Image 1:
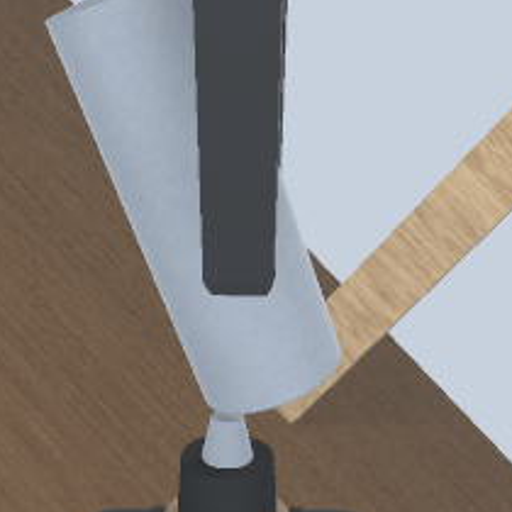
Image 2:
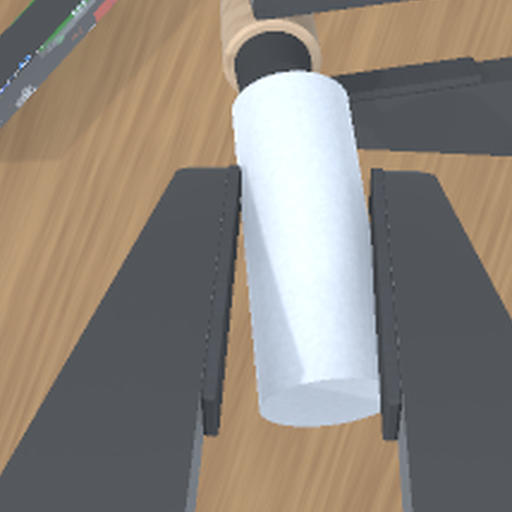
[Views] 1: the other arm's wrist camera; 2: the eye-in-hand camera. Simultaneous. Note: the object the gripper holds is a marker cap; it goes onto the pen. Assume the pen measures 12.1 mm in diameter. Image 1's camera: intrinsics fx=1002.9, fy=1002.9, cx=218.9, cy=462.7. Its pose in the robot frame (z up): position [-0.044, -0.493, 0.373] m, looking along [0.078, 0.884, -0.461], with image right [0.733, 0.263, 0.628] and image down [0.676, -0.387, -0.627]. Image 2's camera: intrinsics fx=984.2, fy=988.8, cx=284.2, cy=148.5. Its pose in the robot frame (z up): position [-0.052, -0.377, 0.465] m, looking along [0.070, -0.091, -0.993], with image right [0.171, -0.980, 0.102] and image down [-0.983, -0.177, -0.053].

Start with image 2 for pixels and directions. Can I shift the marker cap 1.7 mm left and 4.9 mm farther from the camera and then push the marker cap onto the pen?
No. Tilt the marker cap's tail end 20.5° closer to the camera, pivoting on its leading end. Then make that move, and push it straight on.
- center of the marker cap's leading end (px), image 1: [273, 375]
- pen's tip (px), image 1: [227, 415]
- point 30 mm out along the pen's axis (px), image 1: [229, 148]
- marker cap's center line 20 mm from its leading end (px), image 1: [209, 208]
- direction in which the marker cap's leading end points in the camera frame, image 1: [0.35, 0.81, 0.48]
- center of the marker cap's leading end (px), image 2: [290, 105]
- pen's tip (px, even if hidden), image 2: [279, 113]
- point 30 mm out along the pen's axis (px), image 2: [297, 254]
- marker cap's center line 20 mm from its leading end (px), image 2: [307, 234]
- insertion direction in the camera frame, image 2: [-0.08, -0.59, 0.80]
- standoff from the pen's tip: 5.6 mm
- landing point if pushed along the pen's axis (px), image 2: [286, 83]
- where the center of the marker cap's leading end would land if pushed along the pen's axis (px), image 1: [271, 420]

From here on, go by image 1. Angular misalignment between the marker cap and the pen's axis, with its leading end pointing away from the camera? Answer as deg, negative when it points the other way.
+1.1
